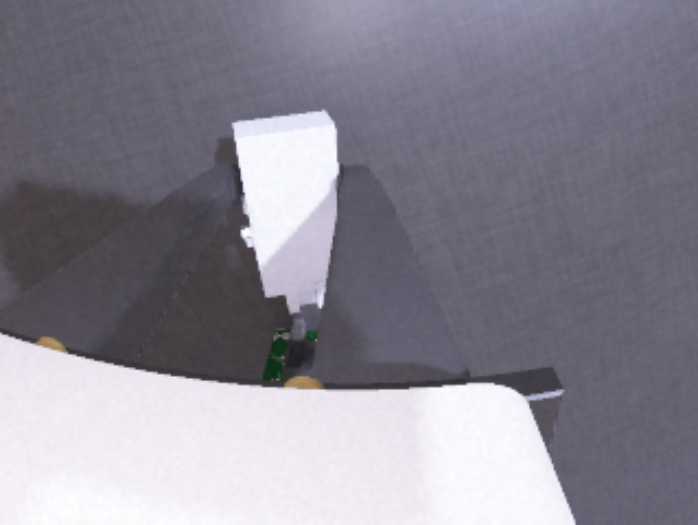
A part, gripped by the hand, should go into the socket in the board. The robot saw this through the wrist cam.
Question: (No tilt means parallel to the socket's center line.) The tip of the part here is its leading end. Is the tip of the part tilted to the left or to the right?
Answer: The tip is tilted to the right.

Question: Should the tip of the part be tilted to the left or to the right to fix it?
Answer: The tip should be tilted to the left.

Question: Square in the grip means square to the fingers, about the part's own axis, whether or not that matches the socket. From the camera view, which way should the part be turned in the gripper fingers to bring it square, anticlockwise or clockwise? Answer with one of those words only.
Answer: clockwise

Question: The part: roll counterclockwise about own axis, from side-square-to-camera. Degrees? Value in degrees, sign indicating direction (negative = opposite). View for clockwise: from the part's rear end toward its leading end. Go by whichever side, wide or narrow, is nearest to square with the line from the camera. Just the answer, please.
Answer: +6.5

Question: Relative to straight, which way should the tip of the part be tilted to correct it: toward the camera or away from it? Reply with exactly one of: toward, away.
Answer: toward

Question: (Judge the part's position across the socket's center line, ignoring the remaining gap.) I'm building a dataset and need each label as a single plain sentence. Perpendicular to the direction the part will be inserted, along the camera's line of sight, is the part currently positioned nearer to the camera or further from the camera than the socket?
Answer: It is positioned further from the camera.

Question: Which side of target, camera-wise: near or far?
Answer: Far.

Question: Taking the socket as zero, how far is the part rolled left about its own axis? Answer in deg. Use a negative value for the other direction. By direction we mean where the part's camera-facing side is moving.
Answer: -17.7
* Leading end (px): [305, 298]
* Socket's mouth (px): [310, 355]
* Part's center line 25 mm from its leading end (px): [297, 241]
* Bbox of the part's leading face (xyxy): [284, 285, 327, 312]
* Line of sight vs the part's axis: 49.6°
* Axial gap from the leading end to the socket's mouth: 22 mm
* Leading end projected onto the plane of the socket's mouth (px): [310, 347]
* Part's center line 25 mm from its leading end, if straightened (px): [300, 236]
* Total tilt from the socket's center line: 7.6°
